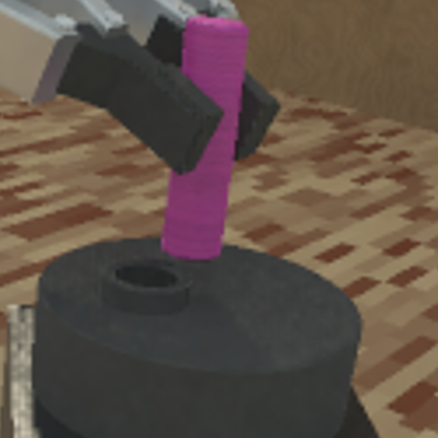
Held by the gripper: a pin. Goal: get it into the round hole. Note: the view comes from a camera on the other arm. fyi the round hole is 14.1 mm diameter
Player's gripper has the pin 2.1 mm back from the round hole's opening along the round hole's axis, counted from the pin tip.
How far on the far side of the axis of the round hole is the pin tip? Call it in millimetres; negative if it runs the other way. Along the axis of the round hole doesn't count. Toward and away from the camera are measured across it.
+11.5
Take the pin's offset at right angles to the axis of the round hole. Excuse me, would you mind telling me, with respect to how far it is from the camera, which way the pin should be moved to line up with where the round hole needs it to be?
Nearer the camera
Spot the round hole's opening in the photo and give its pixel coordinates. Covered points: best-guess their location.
(146, 273)
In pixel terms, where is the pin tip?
(190, 251)
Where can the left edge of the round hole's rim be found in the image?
(115, 269)
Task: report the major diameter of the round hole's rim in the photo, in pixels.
63
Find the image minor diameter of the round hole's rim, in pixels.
23
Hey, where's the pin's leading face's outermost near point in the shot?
(190, 260)
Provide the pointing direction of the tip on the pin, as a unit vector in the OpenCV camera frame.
[-0.05, 0.94, 0.35]
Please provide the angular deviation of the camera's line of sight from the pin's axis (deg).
71
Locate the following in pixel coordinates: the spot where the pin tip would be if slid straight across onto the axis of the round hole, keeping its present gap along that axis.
(147, 264)
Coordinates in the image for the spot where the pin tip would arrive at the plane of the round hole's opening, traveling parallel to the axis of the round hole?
(189, 260)
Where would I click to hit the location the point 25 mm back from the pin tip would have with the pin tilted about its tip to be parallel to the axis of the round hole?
(203, 147)
